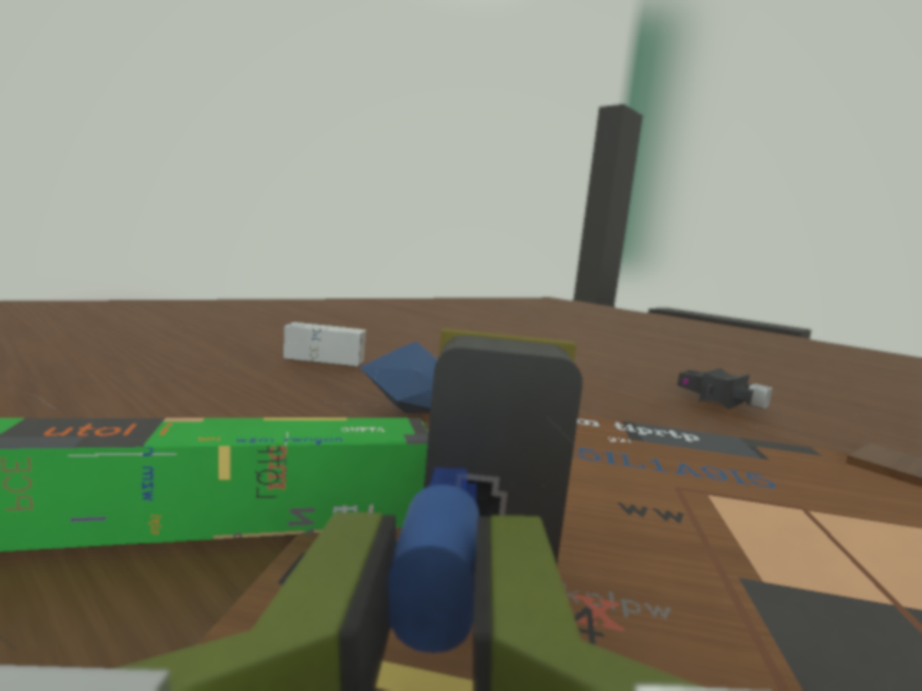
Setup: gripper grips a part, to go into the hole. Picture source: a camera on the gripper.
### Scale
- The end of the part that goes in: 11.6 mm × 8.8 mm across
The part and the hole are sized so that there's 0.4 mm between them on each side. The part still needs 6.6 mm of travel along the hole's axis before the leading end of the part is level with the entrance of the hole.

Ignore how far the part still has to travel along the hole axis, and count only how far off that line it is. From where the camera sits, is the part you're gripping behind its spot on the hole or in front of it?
In front
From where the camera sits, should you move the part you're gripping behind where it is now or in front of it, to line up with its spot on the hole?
Behind
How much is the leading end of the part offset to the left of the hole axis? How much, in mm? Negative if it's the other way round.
5.7
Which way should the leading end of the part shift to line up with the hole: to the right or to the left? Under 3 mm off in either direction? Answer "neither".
Right
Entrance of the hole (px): [474, 505]
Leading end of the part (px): [450, 493]
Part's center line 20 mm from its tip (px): [441, 544]
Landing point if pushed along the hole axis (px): [452, 480]
